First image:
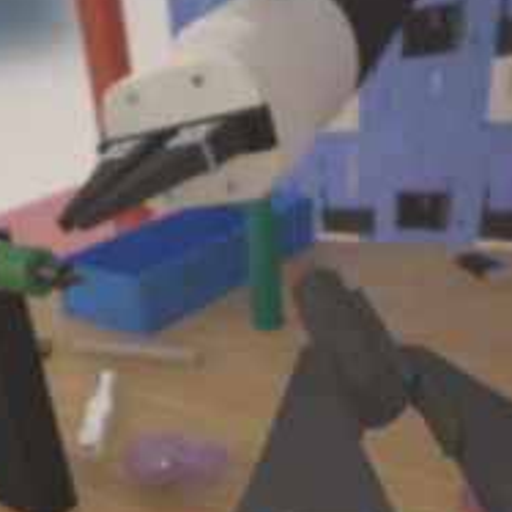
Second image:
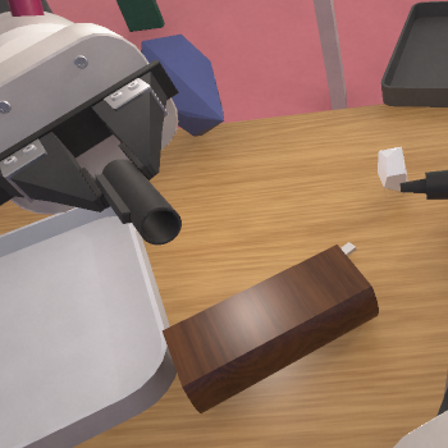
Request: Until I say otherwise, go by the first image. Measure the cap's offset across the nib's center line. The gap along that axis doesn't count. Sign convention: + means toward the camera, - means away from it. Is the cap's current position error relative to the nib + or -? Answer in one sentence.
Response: The error is -.
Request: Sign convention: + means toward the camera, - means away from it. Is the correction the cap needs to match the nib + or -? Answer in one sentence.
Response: The correction is +.
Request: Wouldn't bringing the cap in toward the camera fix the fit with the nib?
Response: Yes
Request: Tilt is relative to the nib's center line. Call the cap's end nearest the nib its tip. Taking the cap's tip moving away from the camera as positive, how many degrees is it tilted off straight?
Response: 44°
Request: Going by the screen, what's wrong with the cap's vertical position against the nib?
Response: It's high
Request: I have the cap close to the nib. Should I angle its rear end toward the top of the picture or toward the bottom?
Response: Top
